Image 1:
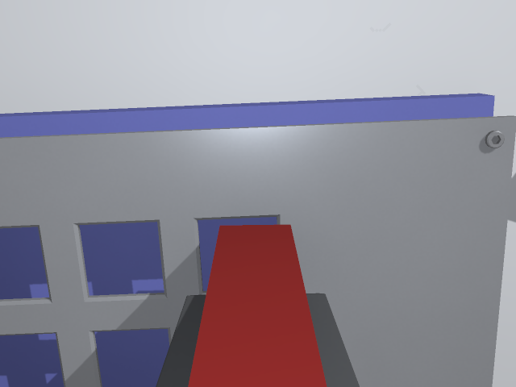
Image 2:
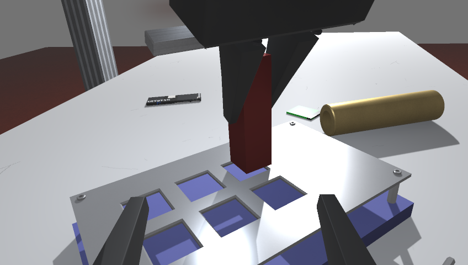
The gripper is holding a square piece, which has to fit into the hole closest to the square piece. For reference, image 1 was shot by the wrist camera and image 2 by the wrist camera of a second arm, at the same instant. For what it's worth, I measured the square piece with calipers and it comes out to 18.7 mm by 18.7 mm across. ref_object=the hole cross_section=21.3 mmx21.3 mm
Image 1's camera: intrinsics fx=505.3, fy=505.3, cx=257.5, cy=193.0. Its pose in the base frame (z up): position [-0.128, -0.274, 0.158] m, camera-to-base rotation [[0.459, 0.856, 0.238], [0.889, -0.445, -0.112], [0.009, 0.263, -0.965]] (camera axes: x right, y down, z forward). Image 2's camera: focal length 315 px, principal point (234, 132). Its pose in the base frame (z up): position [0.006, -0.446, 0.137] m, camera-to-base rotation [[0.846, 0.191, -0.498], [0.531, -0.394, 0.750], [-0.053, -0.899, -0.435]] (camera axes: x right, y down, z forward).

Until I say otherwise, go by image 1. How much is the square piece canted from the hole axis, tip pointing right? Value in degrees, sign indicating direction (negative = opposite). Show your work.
Tip at (255, 258)
50 mm back along its center line: (257, 369)
If it were straight, that would be at (257, 369)
The difference has a component of 0.0 px left
At about 5.78 px/mm, that's 0.0 / 5.78 = 0.0 mm
Its tail end leans asin(0.0 / 50) = 0° that way
So: 0

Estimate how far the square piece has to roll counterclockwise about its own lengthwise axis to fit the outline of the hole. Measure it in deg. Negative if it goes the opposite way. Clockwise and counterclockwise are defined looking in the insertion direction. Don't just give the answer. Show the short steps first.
Across its tip, its midline runs from (220, 258) to (290, 257)
Matched to the hole, that would run from (220, 259) to (290, 256)
So it's rolled about 2° clockwise
So: 2

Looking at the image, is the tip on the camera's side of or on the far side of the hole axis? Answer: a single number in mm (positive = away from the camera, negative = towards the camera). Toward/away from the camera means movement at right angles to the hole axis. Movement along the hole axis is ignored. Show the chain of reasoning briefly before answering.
Image 1: tip at (255, 258), hole at (238, 256)
Image 2: tip at (250, 162), hole at (244, 166)
Let g be the gap along the axis, d the offset away from image 1's camera, and s the offset to the right in image 1
s ≈ 4.5 mm
In image 1 it looks 0.0 mm out along the axis: 0.38 g + 0.92 d - 0.04 s = 0.0
In image 2 it looks 2.5 mm out along the axis: 0.85 g - 0.46 d + 0.26 s = 2.5
Solving: g = 1.4 mm, d = -0.4 mm
So: -0.4
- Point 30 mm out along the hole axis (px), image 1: (235, 310)
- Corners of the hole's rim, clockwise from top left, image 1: (196, 221), (276, 217), (279, 291), (202, 294)
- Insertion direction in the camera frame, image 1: [-0.01, -0.26, 0.96]
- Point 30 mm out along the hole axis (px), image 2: (243, 123)
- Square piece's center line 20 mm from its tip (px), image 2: (249, 134)
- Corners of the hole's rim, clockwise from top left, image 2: (221, 165), (248, 154), (268, 168), (240, 180)
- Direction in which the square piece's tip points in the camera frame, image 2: [0.05, 0.90, 0.43]
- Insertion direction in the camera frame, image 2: [0.05, 0.90, 0.43]
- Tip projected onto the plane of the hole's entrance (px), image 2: (250, 164)
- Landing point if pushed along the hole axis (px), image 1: (255, 256)

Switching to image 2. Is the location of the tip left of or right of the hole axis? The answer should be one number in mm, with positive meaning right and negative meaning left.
3.7

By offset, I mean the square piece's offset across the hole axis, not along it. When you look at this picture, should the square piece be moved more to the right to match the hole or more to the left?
left
